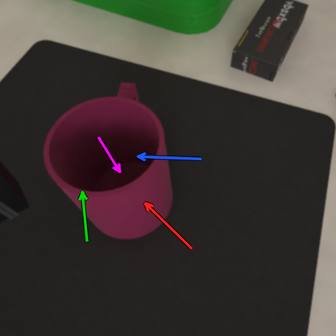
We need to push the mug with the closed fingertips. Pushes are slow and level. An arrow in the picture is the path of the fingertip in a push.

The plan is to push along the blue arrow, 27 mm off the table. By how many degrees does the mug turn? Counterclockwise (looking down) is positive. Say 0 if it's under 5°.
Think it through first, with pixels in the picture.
The push goes from [200, 158] to [138, 156].
In the picture, it goes mostly left.
The center of mass is at [123, 171]. Projected to the push's height, it's at [126, 180].
The push's line passes above the center of mass.
Pushing left, above the center of mass, turns it counterclockwise.
Answer: 21
